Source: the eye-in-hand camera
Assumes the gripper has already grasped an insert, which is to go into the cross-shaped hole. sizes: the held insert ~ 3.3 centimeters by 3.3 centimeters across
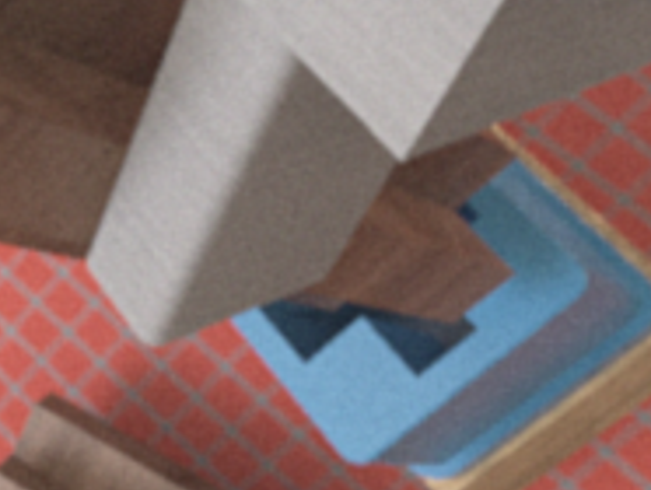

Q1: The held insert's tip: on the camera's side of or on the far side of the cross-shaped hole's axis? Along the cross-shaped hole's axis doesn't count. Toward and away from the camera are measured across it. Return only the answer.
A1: Camera's side

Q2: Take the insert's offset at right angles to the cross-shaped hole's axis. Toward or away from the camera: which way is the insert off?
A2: Toward the camera

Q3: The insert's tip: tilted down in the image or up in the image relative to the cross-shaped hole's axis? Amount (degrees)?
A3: Up, 1.0°

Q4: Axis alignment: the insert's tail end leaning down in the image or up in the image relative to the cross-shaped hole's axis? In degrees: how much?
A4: Down, 1.0°

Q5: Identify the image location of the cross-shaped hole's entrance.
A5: [364, 264]

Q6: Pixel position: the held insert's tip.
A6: [397, 207]

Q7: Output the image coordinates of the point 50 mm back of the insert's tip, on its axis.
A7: [246, 152]

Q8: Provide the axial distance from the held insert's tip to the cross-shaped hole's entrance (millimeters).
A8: 8.8 mm

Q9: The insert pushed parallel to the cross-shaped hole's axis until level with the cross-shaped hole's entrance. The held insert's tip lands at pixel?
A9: [418, 216]
